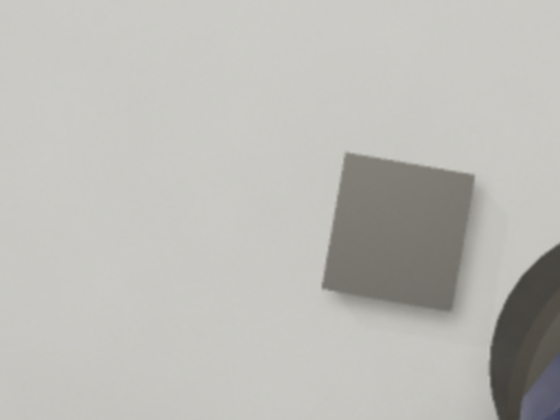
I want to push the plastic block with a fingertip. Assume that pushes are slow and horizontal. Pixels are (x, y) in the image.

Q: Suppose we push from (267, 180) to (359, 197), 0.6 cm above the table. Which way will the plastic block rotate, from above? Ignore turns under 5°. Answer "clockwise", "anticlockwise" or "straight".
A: clockwise
